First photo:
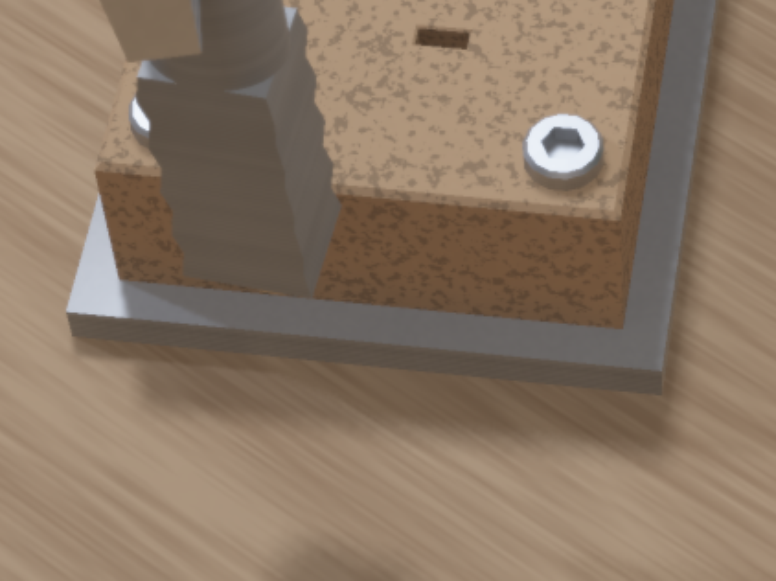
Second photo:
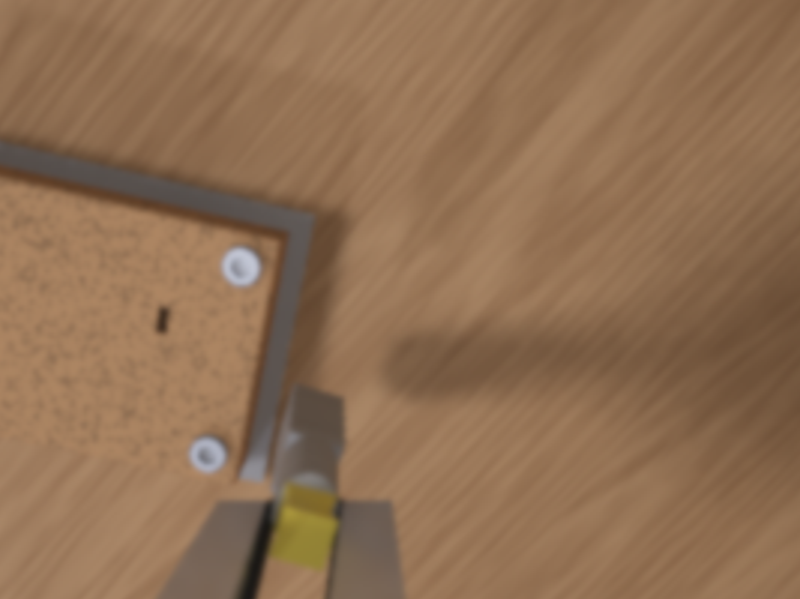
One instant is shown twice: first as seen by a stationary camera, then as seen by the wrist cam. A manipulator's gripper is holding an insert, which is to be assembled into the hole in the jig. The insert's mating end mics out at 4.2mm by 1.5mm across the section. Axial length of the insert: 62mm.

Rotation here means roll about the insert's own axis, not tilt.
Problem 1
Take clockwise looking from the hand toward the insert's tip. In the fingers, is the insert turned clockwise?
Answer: yes
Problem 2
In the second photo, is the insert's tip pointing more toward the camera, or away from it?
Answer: away
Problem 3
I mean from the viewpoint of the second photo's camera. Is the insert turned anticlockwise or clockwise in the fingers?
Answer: clockwise
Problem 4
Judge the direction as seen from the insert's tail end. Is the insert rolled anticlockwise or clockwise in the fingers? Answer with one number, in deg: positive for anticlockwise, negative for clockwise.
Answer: -18.2
